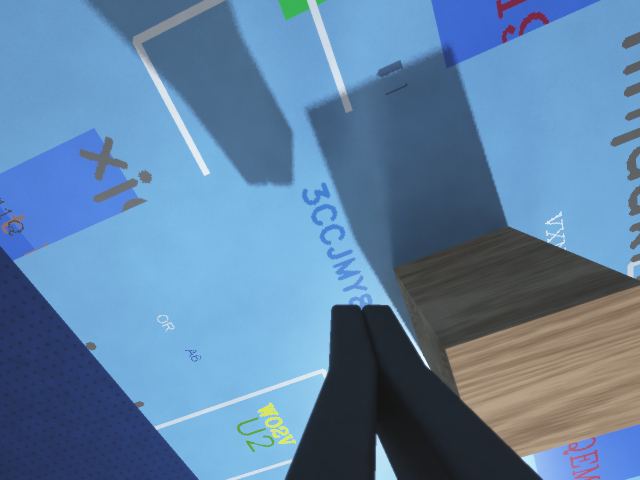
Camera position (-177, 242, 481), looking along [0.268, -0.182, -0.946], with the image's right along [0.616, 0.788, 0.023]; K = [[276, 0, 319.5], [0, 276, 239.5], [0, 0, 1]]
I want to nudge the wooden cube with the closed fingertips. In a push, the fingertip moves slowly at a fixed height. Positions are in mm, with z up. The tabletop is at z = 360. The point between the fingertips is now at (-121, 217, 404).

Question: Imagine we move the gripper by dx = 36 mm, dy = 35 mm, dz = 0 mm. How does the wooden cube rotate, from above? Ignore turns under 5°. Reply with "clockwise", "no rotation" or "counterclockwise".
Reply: clockwise
